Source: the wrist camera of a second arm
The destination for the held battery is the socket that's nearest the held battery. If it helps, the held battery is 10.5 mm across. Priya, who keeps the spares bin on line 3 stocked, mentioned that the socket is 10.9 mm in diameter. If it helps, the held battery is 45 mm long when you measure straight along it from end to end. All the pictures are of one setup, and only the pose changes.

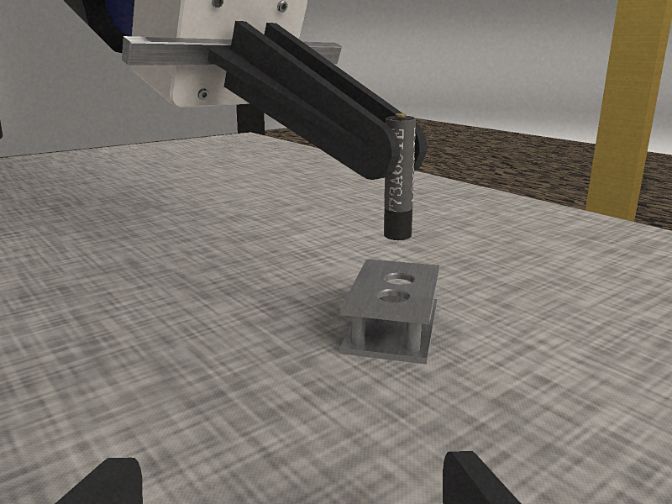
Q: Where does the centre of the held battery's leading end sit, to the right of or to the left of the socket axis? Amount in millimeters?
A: Left, 1.3 mm
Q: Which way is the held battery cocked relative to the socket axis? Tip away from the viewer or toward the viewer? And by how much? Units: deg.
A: Away, 2 degrees
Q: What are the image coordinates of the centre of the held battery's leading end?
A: (397, 236)
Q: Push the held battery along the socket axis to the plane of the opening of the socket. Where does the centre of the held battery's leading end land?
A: (395, 281)
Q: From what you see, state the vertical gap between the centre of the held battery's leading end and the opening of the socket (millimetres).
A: 18.4 mm

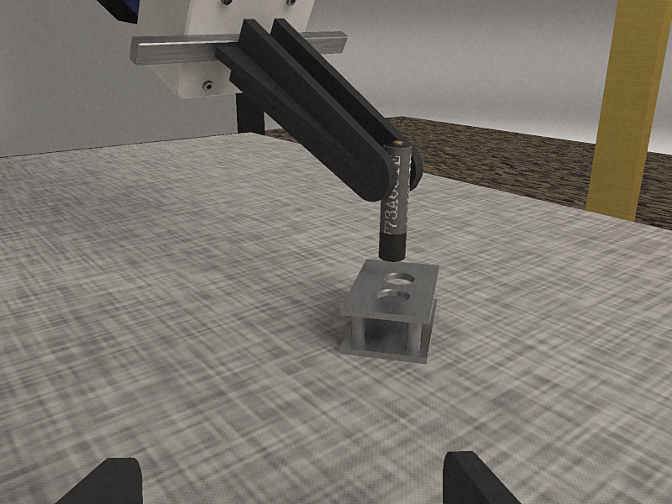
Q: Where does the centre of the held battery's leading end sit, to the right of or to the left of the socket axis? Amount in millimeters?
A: Left, 3.3 mm
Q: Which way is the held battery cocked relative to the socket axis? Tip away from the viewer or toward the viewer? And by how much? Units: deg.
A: Toward, 1 degree
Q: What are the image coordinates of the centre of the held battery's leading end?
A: (391, 257)
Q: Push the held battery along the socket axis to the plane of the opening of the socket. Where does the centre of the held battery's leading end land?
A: (391, 275)
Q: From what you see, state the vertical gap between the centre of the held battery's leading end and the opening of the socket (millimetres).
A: 7.6 mm
